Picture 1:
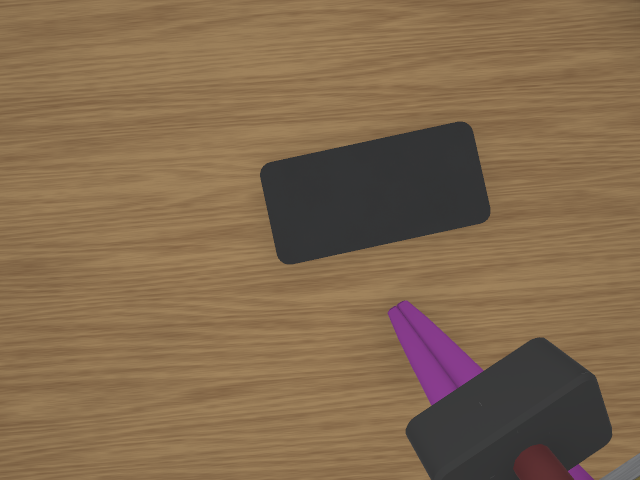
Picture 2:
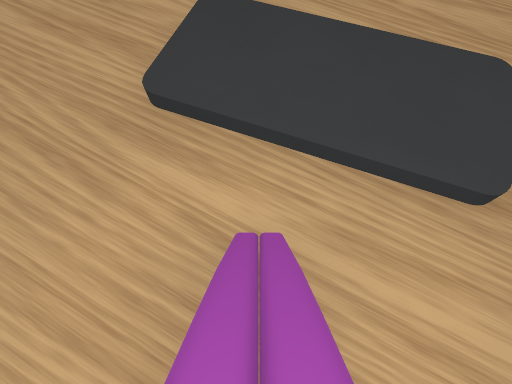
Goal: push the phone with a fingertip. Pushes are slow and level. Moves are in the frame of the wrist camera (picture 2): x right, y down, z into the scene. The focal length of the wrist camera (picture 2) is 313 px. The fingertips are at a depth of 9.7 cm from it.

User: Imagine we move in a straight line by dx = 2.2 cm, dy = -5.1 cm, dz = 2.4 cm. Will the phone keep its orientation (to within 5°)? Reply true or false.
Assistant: true

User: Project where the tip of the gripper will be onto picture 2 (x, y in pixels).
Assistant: (314, 108)

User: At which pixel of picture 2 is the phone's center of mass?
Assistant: (326, 82)

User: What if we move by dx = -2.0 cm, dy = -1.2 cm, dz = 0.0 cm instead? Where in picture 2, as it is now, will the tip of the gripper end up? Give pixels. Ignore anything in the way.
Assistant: (194, 213)
